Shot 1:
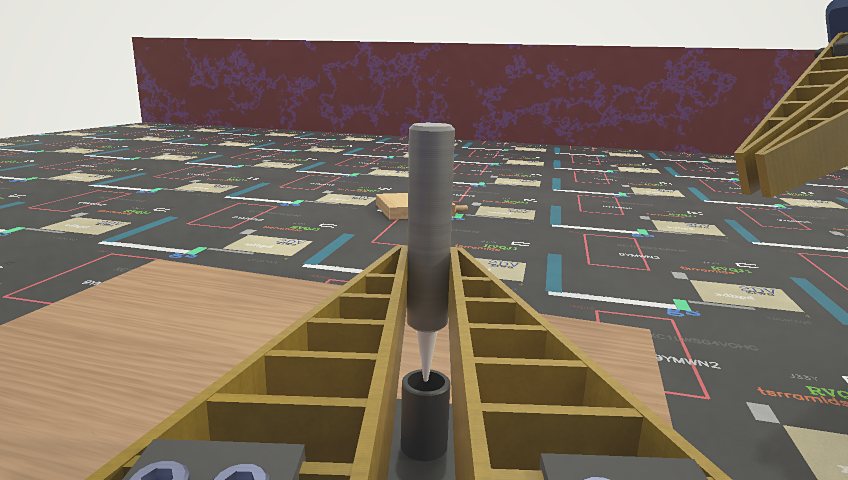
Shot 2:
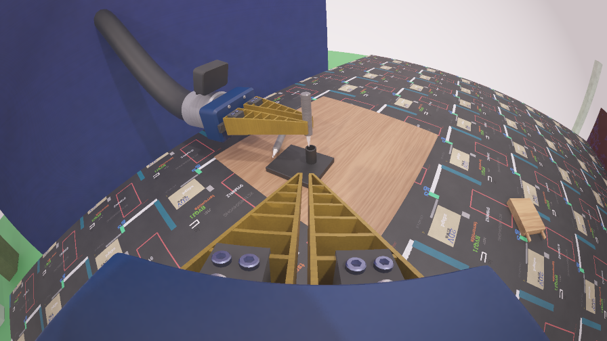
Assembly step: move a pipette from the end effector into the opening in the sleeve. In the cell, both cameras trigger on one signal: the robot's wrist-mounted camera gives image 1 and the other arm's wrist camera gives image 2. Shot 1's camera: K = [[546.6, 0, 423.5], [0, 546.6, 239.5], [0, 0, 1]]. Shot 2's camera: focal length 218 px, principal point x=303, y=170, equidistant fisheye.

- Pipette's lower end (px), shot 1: x=425, y=380
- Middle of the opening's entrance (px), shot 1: x=426, y=380
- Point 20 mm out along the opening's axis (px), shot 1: x=428, y=319
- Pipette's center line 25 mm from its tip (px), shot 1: x=427, y=301
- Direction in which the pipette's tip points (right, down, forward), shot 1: [-0.02, 0.95, 0.30]
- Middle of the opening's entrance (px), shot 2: x=310, y=147
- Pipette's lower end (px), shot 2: x=309, y=146
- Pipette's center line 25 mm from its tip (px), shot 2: x=307, y=129
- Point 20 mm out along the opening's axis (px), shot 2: x=310, y=134
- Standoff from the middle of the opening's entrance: 1.8 mm
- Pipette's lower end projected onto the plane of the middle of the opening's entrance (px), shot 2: x=309, y=147
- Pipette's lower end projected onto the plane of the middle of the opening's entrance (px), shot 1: x=425, y=385
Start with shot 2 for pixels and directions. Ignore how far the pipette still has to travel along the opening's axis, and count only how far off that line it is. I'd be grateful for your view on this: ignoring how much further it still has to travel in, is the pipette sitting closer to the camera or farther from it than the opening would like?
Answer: farther
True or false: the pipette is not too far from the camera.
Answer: False
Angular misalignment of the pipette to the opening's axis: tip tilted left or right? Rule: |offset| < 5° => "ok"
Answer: ok
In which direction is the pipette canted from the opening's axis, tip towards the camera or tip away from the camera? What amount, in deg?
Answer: 1° towards
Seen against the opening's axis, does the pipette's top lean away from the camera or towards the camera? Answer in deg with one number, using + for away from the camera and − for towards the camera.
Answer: 1
